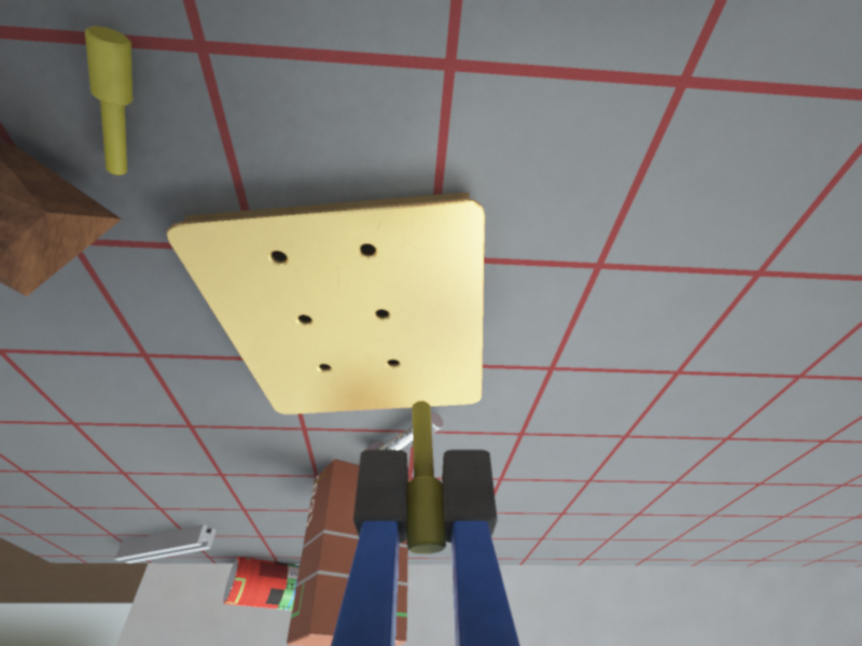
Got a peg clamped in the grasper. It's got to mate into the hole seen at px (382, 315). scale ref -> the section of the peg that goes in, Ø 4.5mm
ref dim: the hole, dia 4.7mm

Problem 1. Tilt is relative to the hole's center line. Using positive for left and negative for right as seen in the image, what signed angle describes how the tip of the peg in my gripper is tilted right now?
2°

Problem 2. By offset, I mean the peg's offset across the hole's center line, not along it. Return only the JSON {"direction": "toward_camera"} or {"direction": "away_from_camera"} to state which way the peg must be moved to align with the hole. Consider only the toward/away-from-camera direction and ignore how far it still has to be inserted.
{"direction": "away_from_camera"}

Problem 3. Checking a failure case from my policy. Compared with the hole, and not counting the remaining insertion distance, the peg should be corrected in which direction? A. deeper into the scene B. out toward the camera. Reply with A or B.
A

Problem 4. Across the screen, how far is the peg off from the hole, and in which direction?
12 mm to the right

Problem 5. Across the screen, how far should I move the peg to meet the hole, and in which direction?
12 mm to the left

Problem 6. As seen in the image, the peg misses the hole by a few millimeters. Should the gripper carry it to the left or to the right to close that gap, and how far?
To the left, 12 mm
